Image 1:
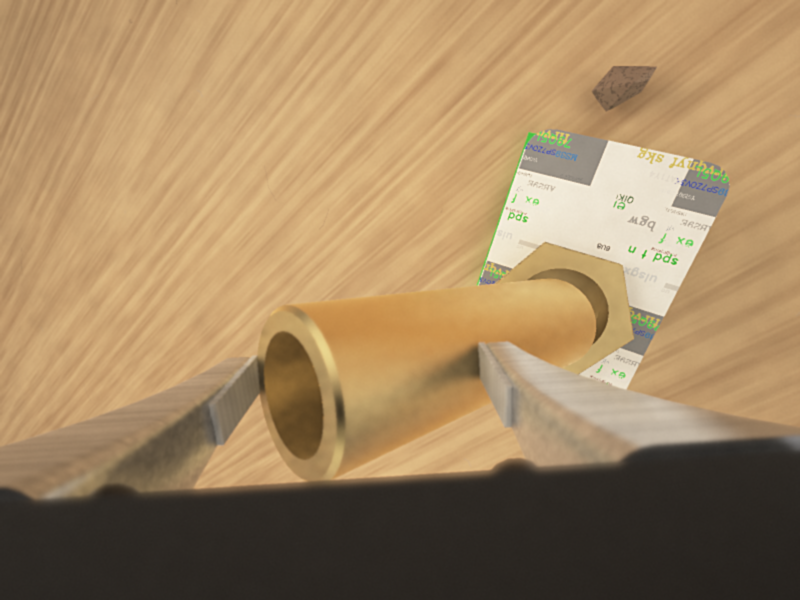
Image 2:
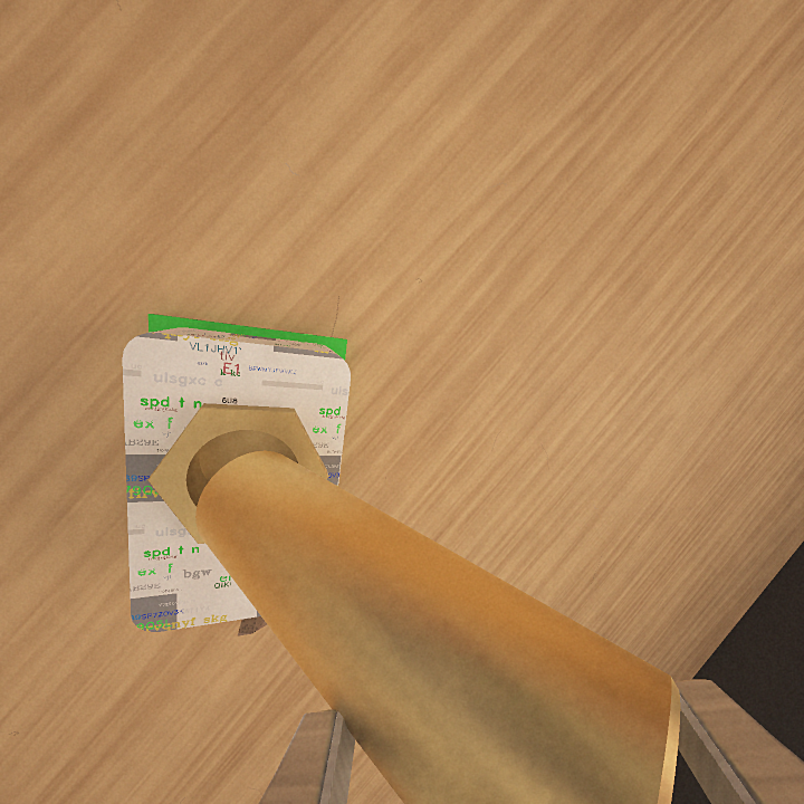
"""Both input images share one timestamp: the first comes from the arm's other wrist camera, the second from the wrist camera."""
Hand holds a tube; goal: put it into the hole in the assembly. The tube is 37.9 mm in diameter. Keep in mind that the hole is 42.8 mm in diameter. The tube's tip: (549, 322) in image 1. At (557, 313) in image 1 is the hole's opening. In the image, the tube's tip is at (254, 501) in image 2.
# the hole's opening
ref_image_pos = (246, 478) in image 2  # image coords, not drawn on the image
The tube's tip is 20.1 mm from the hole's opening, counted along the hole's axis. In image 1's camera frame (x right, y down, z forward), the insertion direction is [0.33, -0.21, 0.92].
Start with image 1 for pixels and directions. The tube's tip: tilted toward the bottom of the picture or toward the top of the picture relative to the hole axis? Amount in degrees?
3° down
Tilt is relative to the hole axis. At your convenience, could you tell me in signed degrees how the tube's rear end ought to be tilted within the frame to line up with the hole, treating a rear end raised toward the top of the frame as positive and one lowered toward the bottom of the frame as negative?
-3°
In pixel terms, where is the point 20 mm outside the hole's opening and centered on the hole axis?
(560, 324)
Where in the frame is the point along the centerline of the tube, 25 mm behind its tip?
(518, 331)
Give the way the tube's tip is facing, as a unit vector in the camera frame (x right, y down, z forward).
[0.73, -0.09, 0.68]
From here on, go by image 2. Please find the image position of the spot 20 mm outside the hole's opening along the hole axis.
(240, 504)
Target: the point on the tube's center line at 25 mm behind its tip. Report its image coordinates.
(289, 531)
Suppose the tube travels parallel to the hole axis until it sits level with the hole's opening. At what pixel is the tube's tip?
(257, 476)
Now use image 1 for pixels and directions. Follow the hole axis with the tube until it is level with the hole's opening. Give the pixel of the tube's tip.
(547, 311)
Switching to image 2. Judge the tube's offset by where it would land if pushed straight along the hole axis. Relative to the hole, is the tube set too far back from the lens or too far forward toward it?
Too far forward toward the lens, 1.4 mm.
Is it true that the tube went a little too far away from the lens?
No
